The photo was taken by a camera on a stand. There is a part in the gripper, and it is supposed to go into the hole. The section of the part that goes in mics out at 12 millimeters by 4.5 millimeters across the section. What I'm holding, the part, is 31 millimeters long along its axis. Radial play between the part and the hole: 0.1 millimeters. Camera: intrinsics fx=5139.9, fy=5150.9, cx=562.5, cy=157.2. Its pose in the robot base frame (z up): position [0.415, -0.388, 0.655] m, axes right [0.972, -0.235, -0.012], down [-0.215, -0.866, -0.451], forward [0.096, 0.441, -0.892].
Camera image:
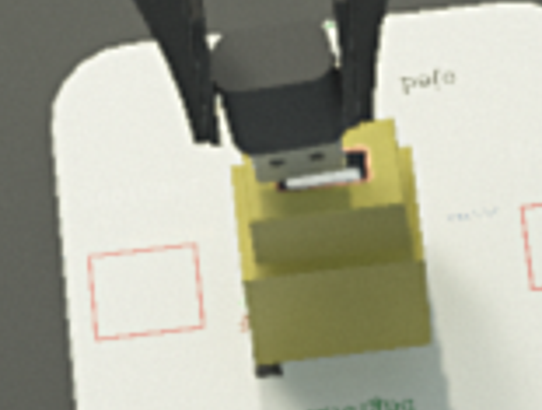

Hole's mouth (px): [321, 169]
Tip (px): [300, 163]
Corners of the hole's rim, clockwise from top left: [274, 158], [365, 147], [369, 179], [277, 190]
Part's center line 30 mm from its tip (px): [272, 58]
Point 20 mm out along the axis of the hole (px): [313, 99]
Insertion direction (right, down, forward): [0.01, 0.45, 0.89]
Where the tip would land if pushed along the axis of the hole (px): [301, 171]

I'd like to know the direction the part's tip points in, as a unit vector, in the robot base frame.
[0.06, -0.01, -1.00]

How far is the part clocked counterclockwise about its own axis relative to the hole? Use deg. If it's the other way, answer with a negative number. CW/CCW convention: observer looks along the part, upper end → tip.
1

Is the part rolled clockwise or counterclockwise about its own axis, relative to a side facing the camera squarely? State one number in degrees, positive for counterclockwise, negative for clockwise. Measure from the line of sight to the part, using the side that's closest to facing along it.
-7

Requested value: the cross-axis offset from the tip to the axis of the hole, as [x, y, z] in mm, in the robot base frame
[2.7, -0.4, 0.0]

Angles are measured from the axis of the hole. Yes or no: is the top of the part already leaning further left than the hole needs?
yes

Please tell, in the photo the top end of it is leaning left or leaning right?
left

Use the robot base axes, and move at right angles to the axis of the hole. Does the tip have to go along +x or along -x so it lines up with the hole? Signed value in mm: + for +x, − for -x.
3

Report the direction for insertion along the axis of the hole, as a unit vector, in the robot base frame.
[0.00, 0.00, -1.00]
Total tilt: 4°
